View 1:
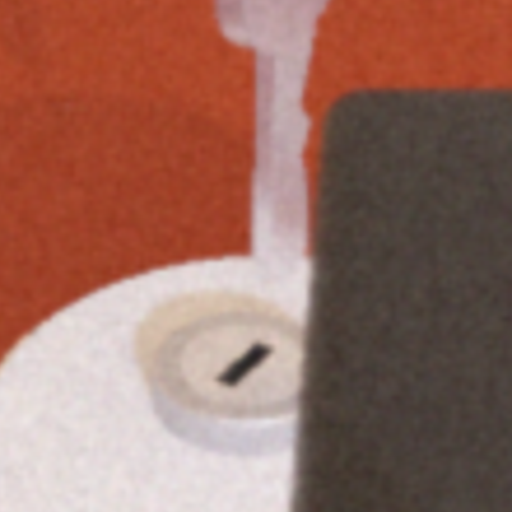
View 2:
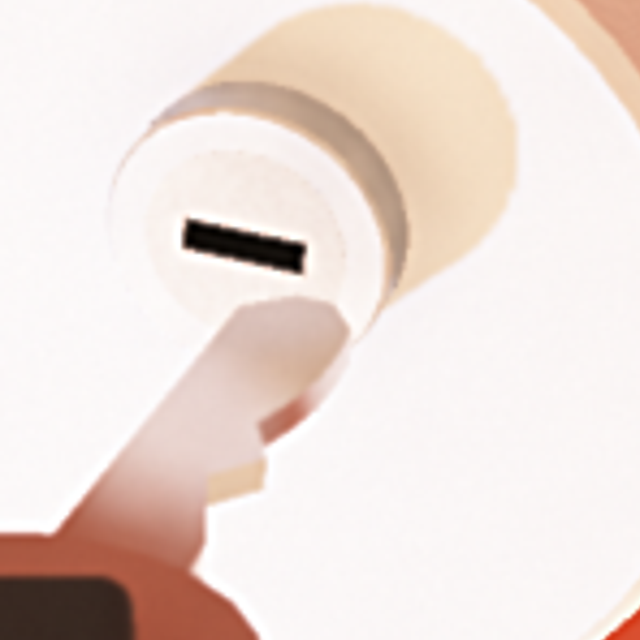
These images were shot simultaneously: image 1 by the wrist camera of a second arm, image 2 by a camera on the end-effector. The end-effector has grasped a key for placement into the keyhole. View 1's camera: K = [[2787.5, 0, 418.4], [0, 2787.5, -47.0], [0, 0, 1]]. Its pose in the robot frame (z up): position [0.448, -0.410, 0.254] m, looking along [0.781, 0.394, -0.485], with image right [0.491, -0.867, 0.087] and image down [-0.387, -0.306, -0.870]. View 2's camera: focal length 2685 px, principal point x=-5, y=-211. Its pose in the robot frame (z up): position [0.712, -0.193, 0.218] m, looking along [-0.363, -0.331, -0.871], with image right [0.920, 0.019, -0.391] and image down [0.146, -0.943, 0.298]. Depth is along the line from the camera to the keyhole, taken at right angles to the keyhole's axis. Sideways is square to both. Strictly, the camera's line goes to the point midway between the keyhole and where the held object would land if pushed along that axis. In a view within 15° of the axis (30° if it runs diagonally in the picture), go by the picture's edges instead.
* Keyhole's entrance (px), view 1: x=245, y=364
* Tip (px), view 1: x=281, y=281
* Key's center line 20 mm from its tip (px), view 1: x=283, y=135
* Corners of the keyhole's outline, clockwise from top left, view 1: x=213, y=380, x=256, y=340, x=275, y=349, x=233, y=389
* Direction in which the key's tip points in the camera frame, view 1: [-0.04, 0.86, 0.50]
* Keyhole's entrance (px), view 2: x=243, y=246
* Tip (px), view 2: x=315, y=313
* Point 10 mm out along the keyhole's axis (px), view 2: x=196, y=313
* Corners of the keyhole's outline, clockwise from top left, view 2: x=183, y=216, x=306, y=242, x=304, y=276, x=181, y=249
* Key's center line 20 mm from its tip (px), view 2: x=205, y=458
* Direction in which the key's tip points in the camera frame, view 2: [0.43, -0.26, 0.87]
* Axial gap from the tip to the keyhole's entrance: 7.1 mm
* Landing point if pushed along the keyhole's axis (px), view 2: x=345, y=264
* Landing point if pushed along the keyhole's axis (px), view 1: x=277, y=332
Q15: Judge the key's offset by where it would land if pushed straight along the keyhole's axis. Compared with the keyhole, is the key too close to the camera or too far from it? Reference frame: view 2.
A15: Too close
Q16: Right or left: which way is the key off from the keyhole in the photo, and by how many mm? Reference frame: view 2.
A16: Right, 6.4 mm
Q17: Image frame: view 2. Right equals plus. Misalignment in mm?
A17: 6.4 mm
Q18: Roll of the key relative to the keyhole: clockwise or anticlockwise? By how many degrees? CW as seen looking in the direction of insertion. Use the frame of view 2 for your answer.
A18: 1° anticlockwise
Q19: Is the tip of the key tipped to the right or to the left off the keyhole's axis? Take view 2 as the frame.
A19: Right
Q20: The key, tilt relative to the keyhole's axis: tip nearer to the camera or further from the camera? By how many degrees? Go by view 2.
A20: 1° further
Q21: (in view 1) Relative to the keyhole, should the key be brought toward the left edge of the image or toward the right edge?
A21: It should be brought toward the left edge.
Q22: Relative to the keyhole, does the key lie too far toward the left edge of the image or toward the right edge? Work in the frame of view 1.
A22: It lies too far toward the right edge.
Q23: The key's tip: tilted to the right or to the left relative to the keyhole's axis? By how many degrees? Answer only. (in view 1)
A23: 3° right
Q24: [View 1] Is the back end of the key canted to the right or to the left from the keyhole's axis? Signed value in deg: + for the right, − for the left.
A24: -3
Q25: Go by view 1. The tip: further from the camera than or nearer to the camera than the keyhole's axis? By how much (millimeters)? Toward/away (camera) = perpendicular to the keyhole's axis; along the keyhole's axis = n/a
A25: 6.4 mm further
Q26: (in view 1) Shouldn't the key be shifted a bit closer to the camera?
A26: Yes
